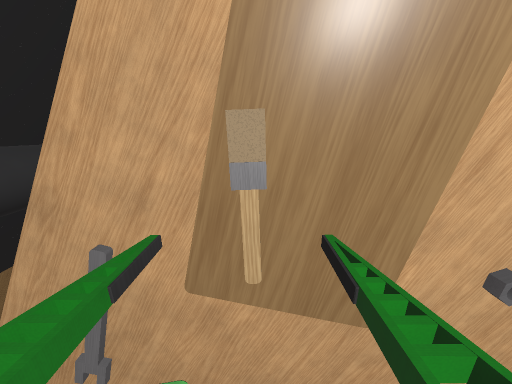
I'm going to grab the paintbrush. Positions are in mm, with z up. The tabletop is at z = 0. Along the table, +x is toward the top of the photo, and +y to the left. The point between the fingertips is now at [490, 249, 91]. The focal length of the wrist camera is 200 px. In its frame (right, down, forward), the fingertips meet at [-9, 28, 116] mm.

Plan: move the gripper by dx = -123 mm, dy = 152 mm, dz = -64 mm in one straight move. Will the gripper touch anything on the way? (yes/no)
no
